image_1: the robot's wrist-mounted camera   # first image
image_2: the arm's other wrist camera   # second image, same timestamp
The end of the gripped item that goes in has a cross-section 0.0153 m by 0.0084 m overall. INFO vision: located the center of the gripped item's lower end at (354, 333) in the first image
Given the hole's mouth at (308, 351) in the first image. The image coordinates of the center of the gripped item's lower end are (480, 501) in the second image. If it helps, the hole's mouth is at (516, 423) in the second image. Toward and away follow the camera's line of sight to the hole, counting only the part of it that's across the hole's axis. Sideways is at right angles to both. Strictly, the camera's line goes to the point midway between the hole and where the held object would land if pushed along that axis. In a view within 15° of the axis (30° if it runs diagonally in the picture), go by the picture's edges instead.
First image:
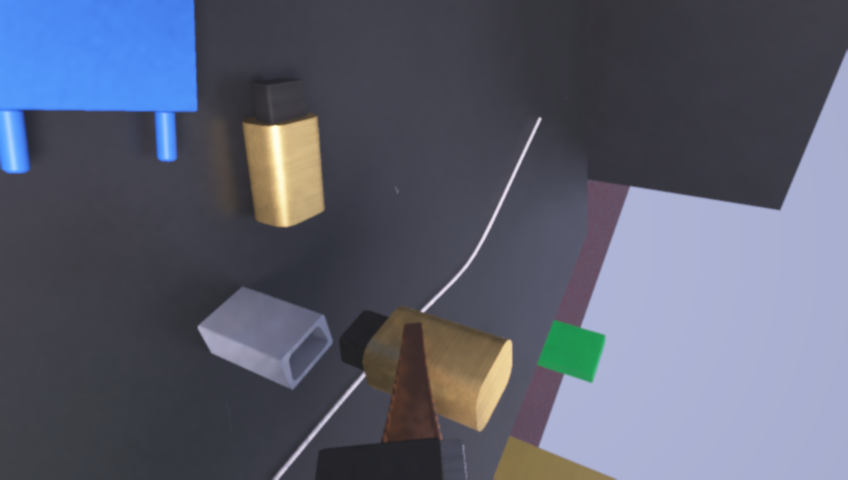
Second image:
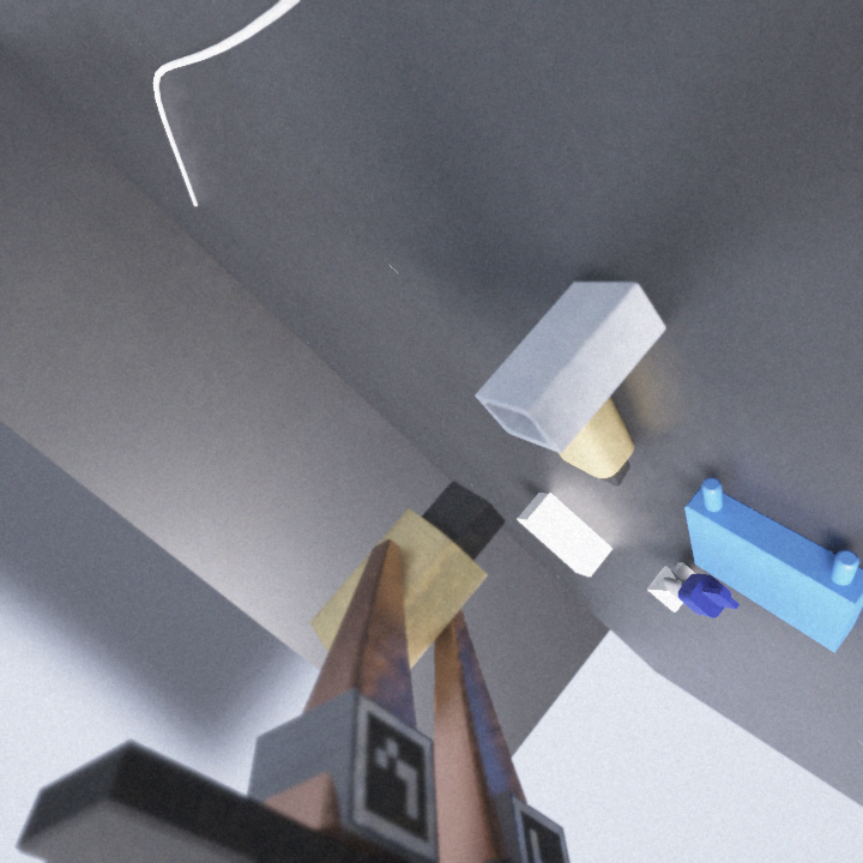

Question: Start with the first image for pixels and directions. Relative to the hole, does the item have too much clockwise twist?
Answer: Yes.
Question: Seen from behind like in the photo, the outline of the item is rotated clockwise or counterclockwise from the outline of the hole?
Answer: clockwise
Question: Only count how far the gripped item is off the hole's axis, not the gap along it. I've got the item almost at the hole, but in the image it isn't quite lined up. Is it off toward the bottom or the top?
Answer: top
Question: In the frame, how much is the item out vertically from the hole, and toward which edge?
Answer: 9 mm, toward the top edge
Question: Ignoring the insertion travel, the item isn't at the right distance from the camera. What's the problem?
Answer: It's too close to the camera.
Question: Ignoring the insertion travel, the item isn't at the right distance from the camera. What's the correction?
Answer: Move it farther from the camera.
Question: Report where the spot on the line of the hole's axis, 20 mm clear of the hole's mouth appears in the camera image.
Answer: (363, 373)
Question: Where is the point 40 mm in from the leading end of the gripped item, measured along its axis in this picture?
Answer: (488, 382)
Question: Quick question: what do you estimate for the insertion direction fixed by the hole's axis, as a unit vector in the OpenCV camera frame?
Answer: [-0.87, -0.21, 0.44]
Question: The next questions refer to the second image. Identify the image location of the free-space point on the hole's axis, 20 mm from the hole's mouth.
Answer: (452, 498)
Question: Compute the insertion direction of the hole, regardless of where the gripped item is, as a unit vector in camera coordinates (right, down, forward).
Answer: [0.65, -0.74, 0.16]
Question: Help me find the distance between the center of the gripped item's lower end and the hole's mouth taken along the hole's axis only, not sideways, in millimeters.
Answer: 16 mm
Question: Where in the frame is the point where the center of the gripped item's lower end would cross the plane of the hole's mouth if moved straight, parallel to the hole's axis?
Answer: (527, 446)
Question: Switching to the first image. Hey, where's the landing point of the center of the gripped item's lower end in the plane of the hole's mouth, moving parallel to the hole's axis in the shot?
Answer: (311, 317)
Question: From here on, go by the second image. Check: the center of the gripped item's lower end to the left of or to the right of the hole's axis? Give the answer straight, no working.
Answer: right
